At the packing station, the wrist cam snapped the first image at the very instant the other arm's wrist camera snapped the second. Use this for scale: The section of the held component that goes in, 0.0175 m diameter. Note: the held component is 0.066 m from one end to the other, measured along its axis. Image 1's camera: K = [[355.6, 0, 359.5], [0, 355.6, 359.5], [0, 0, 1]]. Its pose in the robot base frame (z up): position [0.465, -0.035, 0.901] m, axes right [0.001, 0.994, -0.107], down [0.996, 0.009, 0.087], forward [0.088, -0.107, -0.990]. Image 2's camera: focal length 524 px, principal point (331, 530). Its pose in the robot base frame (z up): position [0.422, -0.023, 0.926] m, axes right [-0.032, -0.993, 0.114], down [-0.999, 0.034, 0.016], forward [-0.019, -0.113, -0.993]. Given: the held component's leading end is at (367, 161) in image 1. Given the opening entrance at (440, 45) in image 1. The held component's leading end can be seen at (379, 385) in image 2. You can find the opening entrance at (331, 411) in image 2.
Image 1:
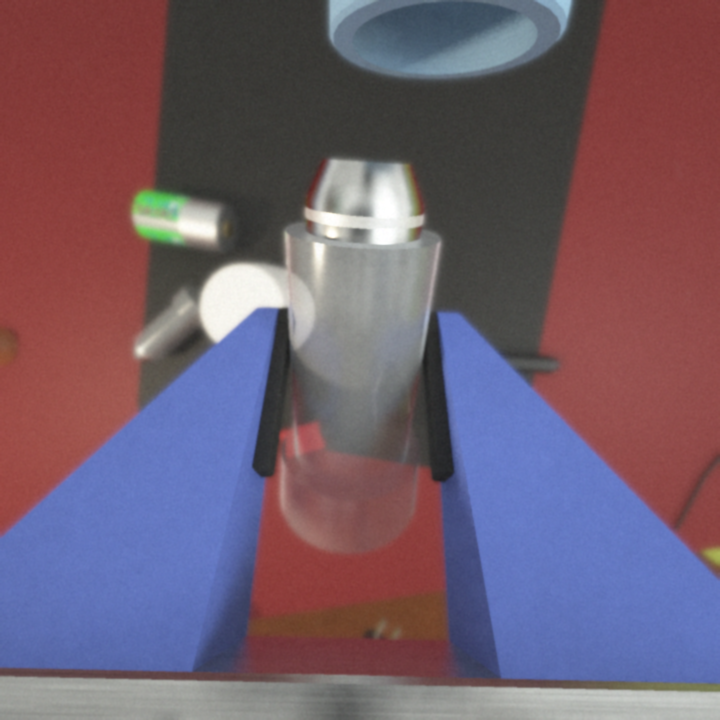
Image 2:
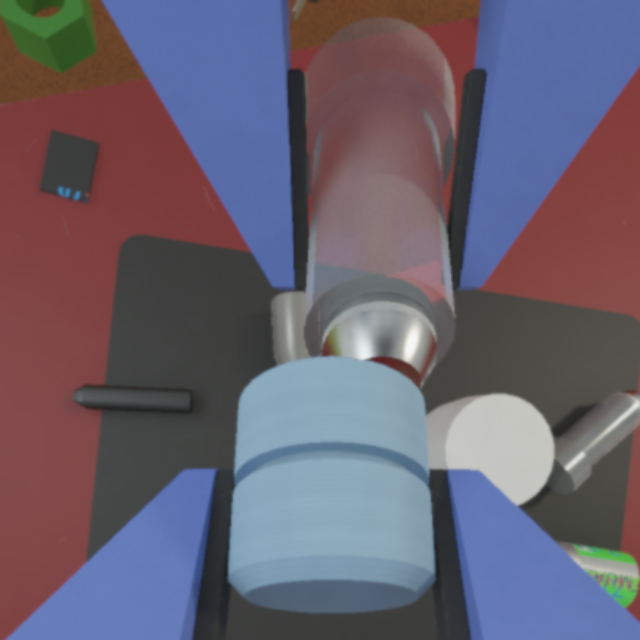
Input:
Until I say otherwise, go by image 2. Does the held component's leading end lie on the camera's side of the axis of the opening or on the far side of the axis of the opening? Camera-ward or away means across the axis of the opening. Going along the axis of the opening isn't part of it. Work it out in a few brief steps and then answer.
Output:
Image 2: leading end at (379, 385), opening at (331, 411)
Image 1: leading end at (367, 161), opening at (440, 45)
Let g be the gap along the axis, d the offset away from image 2's camera, and s the offset to the right in image 2
s ≈ 6.6 mm
In image 2 it looks 3.9 mm out along the axis: 0.86 g - 0.51 d + 0.03 s = 3.9
In image 1 it looks 11.9 mm out along the axis: 0.96 g + 0.29 d - 0.06 s = 11.9
Solving: g = 9.9 mm, d = 9.5 mm
Answer: far side
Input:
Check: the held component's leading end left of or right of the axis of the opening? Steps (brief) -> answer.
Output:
Leading end at (379, 385), opening at (331, 411)
Gap along the axis ≈ 10.0 mm
Pushed straight in, it lands at (381, 445)
Its miss has a component of 48.7 px right
Scale that way ≈ 7.39 px/mm
Offset = 48.7 / 7.39 = 6.6 mm
Answer: right
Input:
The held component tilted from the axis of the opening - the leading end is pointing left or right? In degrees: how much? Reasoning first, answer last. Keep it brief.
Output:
Leading end at (379, 385)
50 mm back along its center line: (376, 170)
If it were straight, that would be at (371, 145)
The difference has a component of 5.3 px right
At about 5.47 px/mm, that's 5.3 / 5.47 = 1.0 mm
Its rear end leans asin(1.0 / 50) = 1° that way, so its leading end points left
Answer: left, 1 deg
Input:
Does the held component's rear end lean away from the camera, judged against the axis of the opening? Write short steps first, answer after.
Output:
Leading end at (379, 385)
50 mm back along its center line: (376, 170)
If it were straight, that would be at (371, 145)
The difference has a component of 24.3 px away from the camera
At about 5.38 px/mm, that's 24.3 / 5.38 = 4.5 mm
Its rear end leans asin(4.5 / 50) = 5° that way, so its leading end points towards the camera
Answer: yes
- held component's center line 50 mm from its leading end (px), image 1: (351, 435)
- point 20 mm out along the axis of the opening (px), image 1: (421, 245)
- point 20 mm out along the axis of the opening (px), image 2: (331, 285)
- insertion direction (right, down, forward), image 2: [0.00, 0.95, -0.31]
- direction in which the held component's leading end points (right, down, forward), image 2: [-0.02, 0.92, -0.40]
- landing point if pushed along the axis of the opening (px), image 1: (370, 71)
